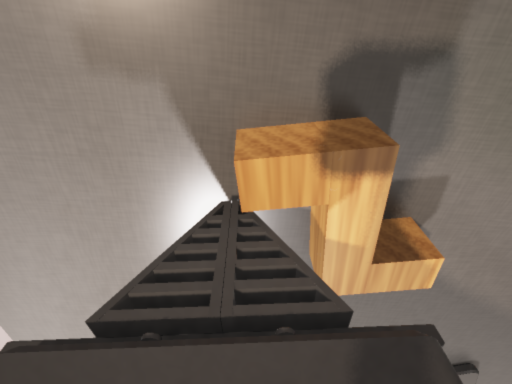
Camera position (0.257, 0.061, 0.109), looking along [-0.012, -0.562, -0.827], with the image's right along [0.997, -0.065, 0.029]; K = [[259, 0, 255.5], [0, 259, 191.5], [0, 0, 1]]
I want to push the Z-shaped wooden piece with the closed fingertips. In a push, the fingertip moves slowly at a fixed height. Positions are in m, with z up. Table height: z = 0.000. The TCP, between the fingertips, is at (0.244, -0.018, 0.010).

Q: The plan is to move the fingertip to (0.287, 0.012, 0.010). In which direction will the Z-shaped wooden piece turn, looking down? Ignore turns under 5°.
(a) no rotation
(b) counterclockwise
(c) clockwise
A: c
